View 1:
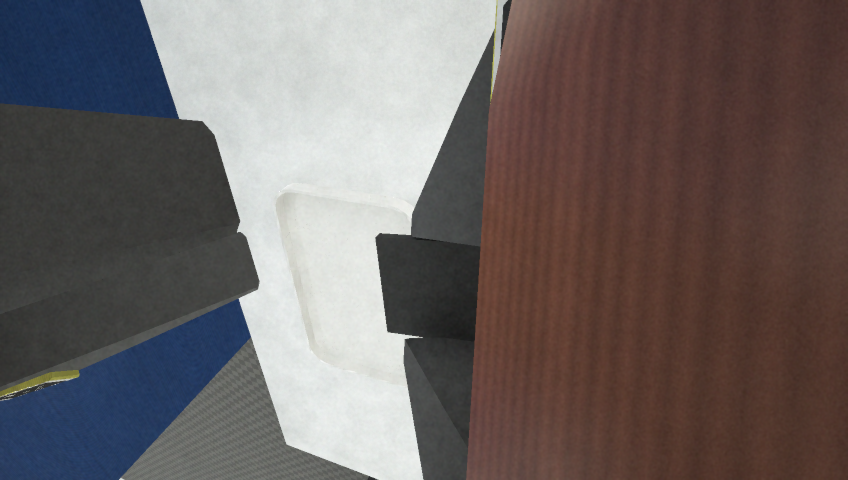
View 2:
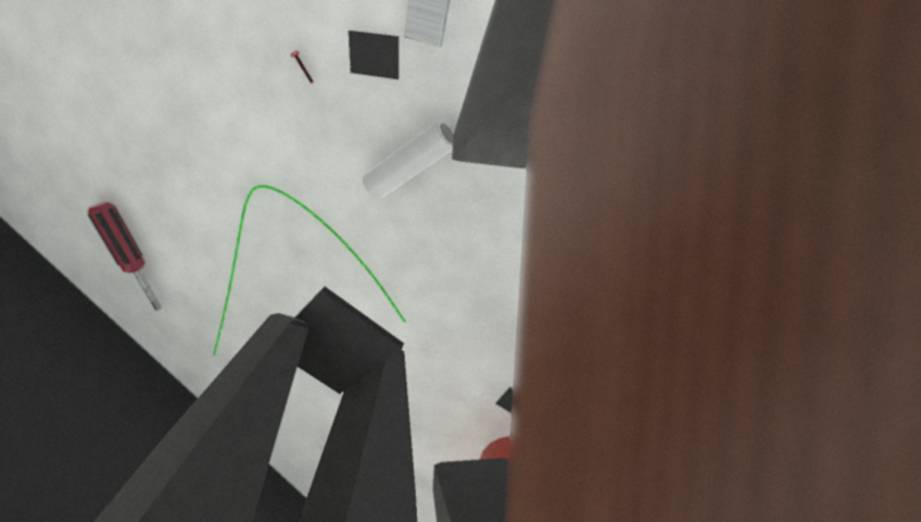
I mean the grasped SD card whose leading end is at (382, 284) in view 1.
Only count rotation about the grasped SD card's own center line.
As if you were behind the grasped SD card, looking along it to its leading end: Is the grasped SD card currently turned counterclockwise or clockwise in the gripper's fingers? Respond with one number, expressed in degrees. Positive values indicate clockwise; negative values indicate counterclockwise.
-23.8
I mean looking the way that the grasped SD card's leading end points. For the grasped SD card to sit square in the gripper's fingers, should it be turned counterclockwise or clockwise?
Clockwise
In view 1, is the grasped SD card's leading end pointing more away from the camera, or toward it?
Away
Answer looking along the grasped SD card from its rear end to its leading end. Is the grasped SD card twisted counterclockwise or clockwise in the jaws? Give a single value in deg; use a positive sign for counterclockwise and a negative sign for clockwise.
23.8
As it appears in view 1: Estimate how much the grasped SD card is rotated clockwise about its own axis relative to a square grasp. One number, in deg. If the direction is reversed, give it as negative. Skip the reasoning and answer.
-23.8
